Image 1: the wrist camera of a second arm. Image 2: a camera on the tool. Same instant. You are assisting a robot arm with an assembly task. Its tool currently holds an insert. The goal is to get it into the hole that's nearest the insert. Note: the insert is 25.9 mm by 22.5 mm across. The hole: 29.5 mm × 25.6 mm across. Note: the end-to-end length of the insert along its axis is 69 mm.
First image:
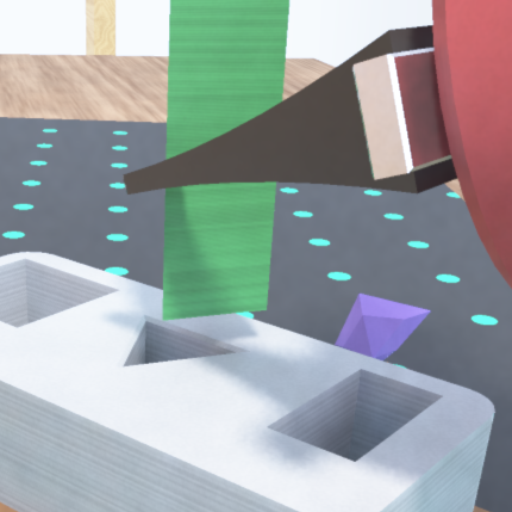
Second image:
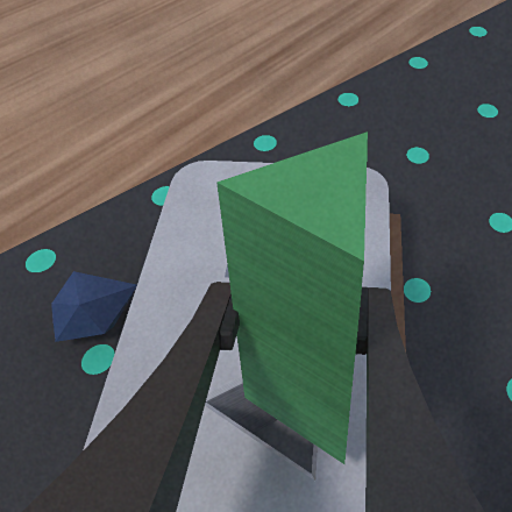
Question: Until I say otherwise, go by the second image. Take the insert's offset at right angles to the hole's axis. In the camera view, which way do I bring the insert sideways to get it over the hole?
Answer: To the left
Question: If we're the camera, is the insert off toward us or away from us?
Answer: toward us
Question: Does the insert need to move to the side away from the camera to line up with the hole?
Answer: Yes
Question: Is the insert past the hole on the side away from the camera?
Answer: No
